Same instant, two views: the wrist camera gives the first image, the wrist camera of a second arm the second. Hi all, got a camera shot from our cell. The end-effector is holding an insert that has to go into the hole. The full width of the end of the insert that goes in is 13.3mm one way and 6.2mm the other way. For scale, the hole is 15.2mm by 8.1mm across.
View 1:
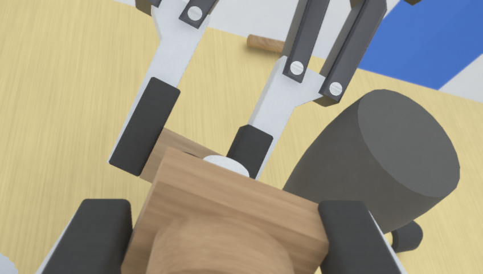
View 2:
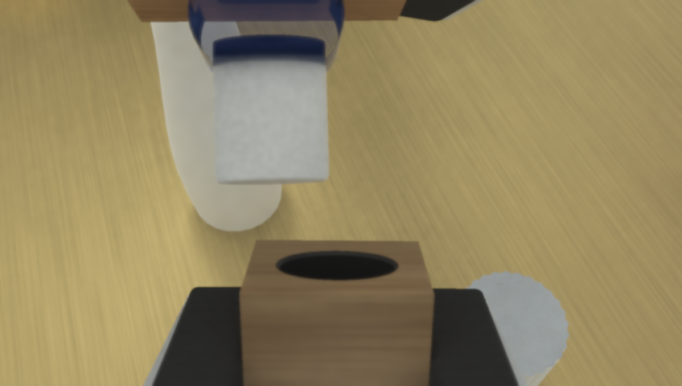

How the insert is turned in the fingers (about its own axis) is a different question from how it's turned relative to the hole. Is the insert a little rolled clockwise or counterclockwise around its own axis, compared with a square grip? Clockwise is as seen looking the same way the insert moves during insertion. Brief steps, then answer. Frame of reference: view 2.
Across its leading end, its midline runs from [218, 183] to [325, 180]
Square in the fingers, that would run from [220, 180] to [320, 182]
So it's rolled about 23° clockwise
=> Clockwise

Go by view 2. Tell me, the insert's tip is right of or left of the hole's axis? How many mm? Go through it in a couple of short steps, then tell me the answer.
Leading end at [272, 181], hole at [337, 264]
Gap along the axis ≈ 13.1 mm
Pushed straight in, it lands at [275, 282]
Its miss has a component of 62.2 px left
Scale that way ≈ 7.85 px/mm
Offset = 62.2 / 7.85 = 7.9 mm
=> Left, 7.9 mm

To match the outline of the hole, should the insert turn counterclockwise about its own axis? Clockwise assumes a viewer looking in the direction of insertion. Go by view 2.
No

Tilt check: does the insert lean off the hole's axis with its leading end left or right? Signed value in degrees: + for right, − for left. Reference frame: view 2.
1

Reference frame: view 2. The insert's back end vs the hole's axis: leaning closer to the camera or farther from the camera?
Farther

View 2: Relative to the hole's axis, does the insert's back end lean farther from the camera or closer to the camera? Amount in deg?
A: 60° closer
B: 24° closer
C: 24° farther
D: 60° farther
C

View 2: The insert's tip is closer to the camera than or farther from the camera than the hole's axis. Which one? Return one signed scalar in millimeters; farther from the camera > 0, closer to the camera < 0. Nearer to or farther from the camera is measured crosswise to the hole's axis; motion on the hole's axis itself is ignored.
-4.9

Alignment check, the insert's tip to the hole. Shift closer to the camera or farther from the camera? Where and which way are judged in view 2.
Farther

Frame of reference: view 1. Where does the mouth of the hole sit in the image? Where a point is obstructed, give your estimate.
[188, 169]

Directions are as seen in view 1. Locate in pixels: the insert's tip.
[225, 167]

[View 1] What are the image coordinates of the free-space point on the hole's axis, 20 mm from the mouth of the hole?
[193, 176]

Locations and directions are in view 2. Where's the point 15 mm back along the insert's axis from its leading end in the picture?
[269, 56]

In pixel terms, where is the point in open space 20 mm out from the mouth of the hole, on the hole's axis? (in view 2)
[338, 115]

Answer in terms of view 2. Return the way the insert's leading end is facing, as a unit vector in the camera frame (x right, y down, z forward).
[0.03, 1.00, -0.09]

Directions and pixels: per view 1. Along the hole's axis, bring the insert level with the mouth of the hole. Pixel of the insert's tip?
[219, 164]

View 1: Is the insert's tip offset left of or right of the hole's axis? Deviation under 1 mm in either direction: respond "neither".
Right

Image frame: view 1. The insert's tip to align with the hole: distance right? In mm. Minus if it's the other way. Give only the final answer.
-9.2
